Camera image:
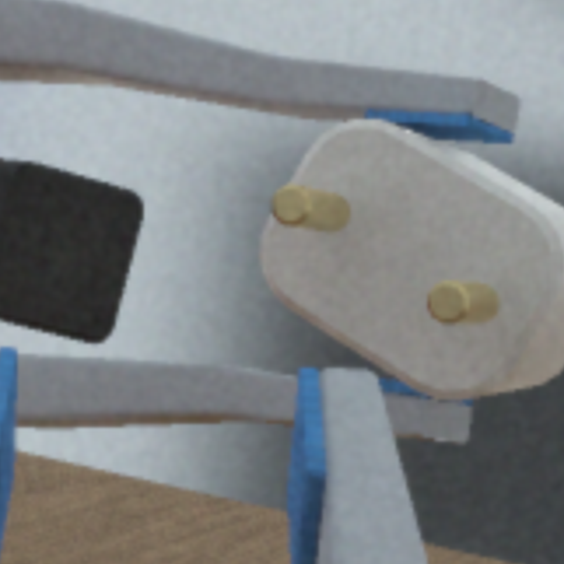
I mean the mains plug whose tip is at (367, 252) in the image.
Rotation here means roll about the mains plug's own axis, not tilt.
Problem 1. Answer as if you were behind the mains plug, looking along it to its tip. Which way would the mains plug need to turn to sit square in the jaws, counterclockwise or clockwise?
clockwise
